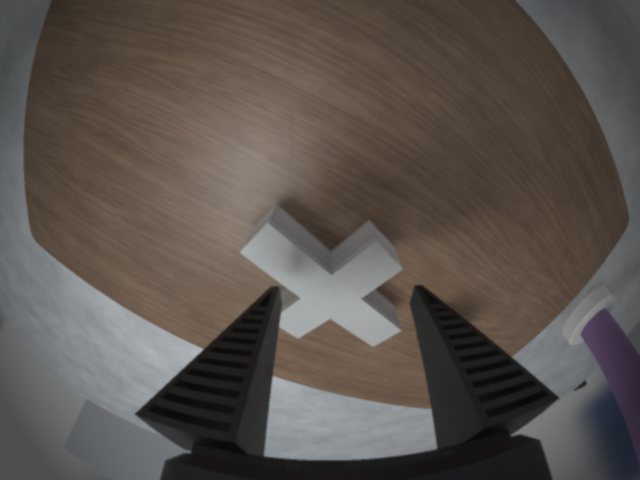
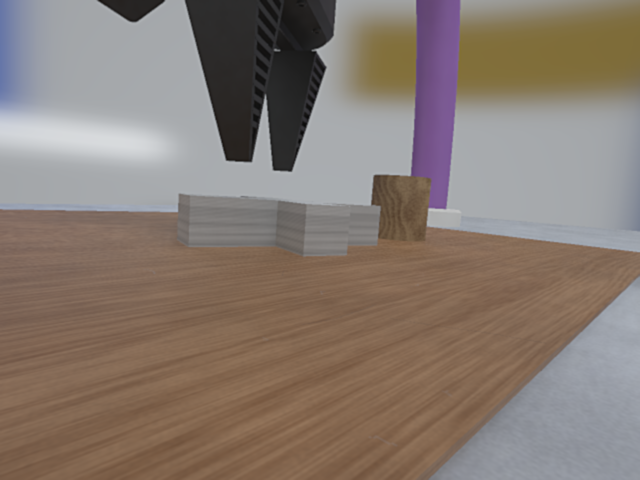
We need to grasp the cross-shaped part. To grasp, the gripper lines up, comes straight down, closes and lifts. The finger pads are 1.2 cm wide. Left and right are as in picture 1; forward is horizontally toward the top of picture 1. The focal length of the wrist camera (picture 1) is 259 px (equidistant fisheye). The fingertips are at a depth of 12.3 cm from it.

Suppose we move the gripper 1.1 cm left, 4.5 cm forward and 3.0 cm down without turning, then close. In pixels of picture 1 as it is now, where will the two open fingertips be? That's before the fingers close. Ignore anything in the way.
(261, 186) and (390, 186)

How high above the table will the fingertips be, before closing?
1.2 cm

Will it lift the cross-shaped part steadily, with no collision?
No.
